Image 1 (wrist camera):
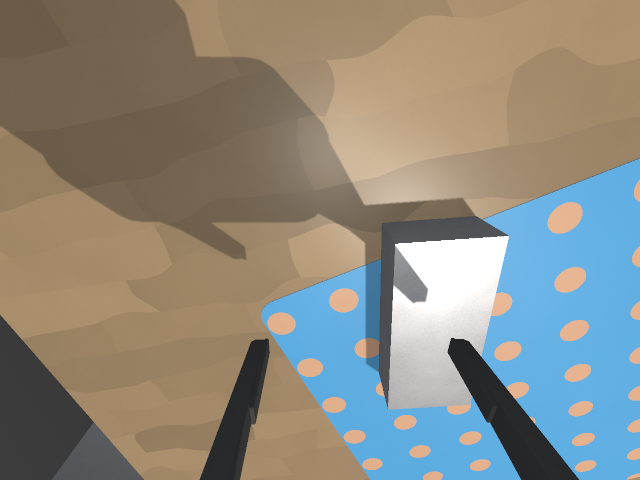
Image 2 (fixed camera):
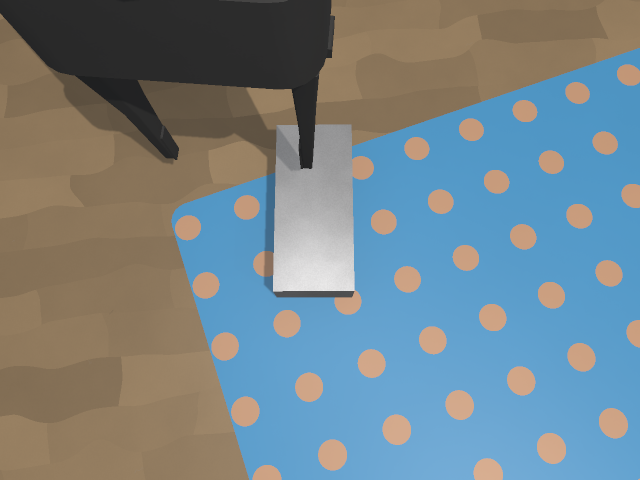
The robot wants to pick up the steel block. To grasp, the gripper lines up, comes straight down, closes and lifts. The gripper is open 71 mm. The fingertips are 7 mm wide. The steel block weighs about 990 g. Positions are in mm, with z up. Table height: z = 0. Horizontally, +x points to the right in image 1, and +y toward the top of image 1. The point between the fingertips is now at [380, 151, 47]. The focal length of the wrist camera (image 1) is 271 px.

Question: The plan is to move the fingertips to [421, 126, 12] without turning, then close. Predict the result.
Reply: It's held firmly, and lifts cleanly.

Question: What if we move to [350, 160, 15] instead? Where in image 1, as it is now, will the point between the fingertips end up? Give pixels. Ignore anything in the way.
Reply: [290, 281]
